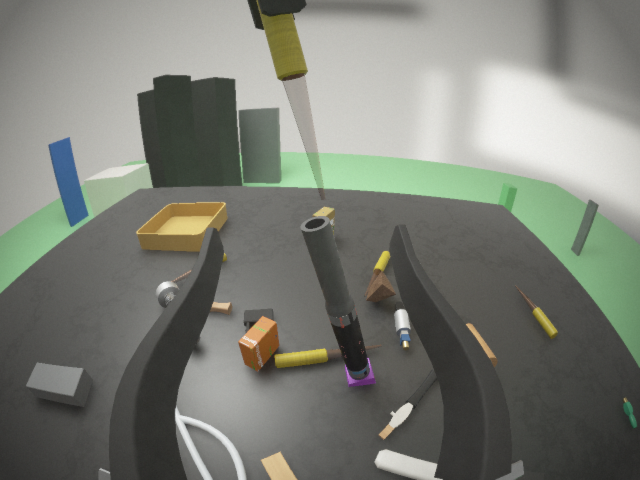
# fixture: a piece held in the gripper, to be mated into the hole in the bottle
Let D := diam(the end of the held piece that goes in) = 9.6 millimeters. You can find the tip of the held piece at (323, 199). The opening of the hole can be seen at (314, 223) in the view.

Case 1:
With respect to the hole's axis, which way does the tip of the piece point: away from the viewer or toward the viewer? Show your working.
If it were straight, the piece would be seen about 68° from end-on
It's seen about 75° from end-on
Its tail end leans 75 - 68 = 7° away from the viewer, so its tip points toward the viewer
Answer: toward
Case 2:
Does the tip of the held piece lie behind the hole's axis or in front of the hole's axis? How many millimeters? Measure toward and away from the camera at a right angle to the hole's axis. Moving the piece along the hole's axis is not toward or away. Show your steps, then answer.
Tip at (323, 199), hole at (314, 223)
Gap along the axis ≈ 20.3 mm
Pushed straight in, it lands at (334, 237)
Its miss has a component of 19.3 px toward the viewer
Scale that way ≈ 0.95 px/mm
Offset = 19.3 / 0.95 = 20.3 mm
Answer: in front, 20.3 mm
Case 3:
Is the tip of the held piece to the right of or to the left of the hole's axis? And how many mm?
right, 7.3 mm
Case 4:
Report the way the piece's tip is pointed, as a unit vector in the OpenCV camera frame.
[0.23, 0.89, 0.40]
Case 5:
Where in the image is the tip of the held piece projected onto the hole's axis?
(304, 189)
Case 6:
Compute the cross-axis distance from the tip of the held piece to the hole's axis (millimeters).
21.6 mm
